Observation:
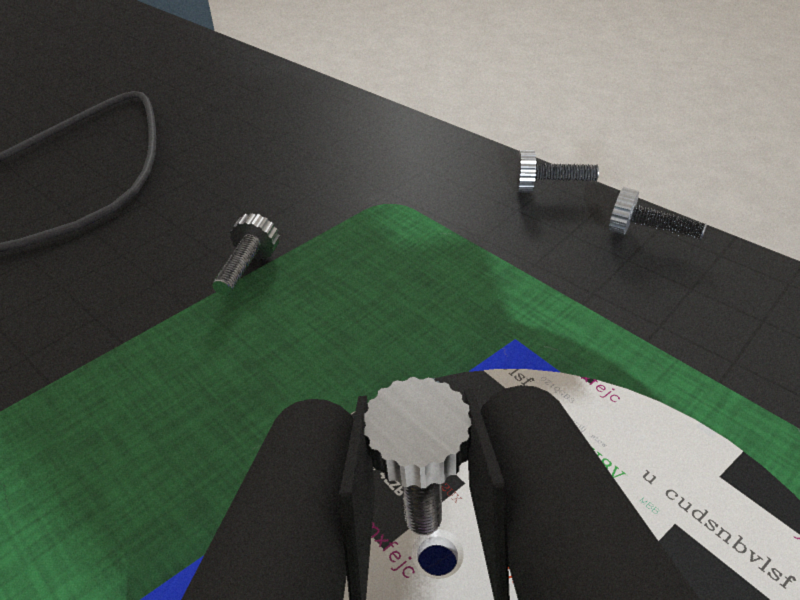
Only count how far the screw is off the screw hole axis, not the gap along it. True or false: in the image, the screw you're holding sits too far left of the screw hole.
True
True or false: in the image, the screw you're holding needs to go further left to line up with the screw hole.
False
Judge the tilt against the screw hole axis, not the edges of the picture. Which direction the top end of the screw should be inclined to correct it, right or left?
It should be inclined to the right.
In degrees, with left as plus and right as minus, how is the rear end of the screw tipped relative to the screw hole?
+2°
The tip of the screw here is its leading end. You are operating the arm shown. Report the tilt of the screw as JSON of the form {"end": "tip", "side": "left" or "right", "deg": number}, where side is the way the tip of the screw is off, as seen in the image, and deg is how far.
{"end": "tip", "side": "right", "deg": 2}
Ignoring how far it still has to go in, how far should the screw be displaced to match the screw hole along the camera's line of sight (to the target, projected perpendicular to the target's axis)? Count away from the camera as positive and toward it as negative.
-2 mm
